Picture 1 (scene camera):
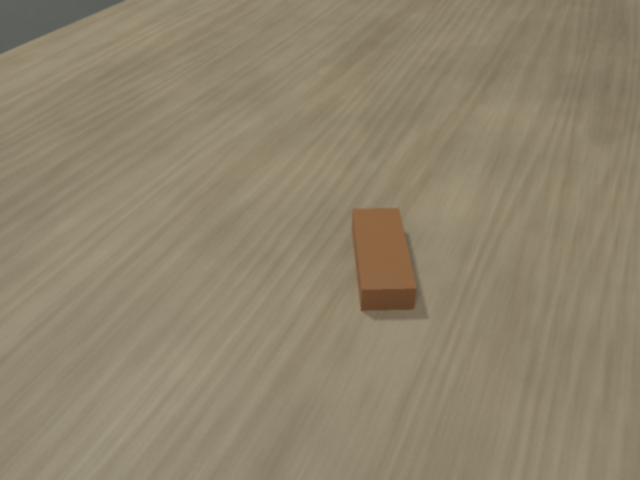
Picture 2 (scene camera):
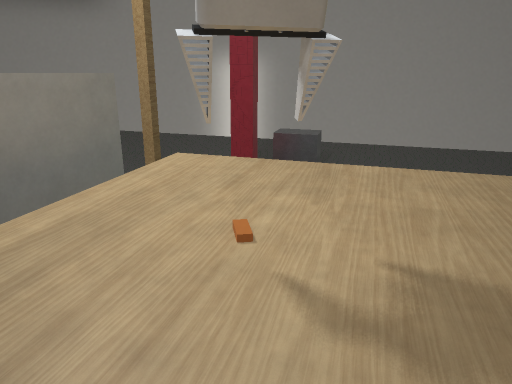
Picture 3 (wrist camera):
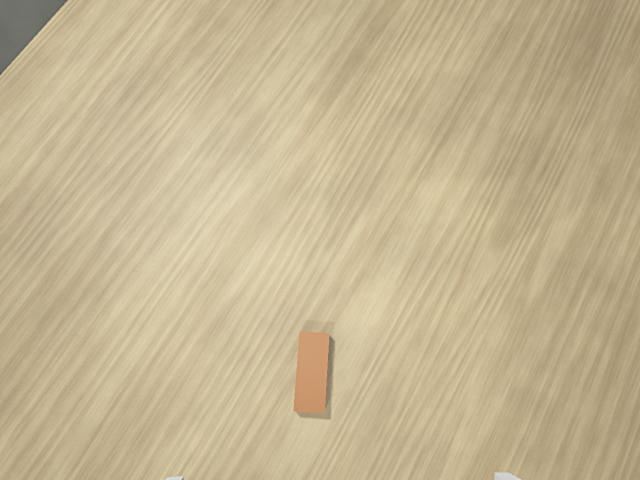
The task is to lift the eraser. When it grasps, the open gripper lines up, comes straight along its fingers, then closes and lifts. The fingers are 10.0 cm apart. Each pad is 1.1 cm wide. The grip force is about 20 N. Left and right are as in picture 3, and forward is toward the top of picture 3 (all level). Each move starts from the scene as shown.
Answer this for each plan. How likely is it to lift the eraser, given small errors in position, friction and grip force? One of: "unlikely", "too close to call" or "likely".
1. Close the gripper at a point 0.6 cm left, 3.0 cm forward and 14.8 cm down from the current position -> likely
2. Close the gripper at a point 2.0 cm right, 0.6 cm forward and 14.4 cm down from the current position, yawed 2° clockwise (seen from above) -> unlikely
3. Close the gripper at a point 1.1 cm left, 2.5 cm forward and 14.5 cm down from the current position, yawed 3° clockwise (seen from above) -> likely
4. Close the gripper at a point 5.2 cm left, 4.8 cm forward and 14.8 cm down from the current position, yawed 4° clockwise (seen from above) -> unlikely
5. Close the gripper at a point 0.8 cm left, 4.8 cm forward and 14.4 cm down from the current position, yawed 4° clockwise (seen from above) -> likely
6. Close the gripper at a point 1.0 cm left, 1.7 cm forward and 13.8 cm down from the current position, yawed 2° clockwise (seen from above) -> too close to call
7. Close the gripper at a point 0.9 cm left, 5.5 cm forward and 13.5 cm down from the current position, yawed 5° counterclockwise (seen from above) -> unlikely
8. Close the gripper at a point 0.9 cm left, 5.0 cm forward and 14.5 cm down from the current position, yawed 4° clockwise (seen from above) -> likely
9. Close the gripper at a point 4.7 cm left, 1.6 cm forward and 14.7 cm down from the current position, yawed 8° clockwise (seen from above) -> unlikely
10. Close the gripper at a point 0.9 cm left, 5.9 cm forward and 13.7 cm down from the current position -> unlikely
